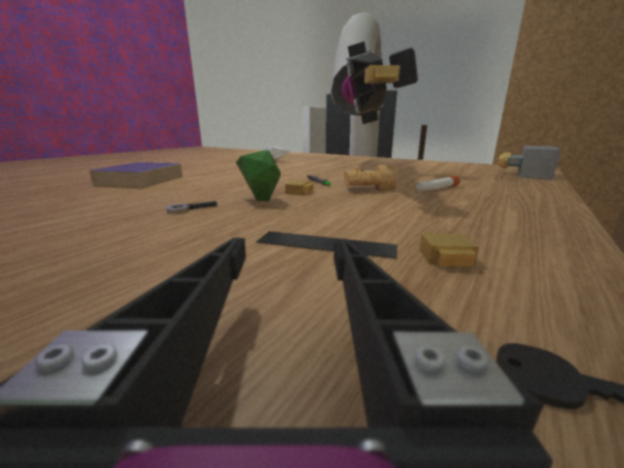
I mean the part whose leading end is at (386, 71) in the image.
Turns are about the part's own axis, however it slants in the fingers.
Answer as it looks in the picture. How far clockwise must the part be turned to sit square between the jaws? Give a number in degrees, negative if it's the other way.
-15
